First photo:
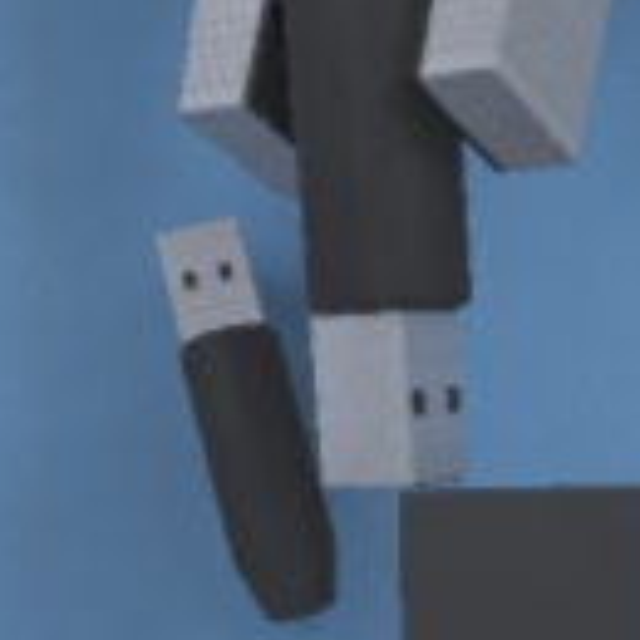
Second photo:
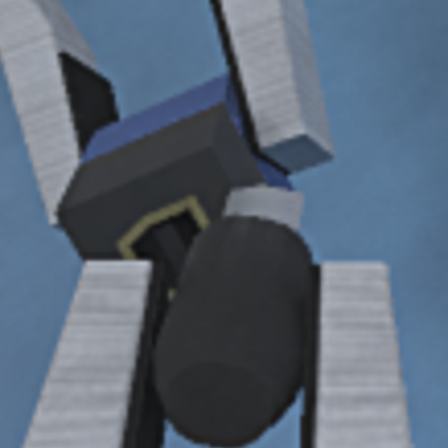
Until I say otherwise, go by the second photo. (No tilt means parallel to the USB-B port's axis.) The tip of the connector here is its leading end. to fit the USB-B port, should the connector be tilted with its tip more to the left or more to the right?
left
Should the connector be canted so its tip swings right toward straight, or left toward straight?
Left
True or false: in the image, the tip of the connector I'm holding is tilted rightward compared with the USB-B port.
True
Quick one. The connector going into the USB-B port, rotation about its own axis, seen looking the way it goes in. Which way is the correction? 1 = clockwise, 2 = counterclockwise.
2
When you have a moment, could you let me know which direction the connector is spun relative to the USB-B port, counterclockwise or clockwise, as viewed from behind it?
Clockwise
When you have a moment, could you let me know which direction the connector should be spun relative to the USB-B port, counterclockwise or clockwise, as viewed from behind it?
Counterclockwise
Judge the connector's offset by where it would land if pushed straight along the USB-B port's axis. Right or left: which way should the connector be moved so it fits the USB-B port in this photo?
left
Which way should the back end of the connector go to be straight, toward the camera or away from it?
Away from the camera, by 6°.
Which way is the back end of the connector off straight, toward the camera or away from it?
Toward the camera, by 6°.
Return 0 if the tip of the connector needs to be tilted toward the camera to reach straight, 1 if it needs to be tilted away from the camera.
0
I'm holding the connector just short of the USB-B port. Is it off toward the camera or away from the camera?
It's off toward the camera.
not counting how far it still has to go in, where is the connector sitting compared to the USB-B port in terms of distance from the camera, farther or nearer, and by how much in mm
nearer, 5.9 mm
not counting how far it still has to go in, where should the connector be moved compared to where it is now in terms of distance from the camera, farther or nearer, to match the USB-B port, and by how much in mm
farther, 5.9 mm
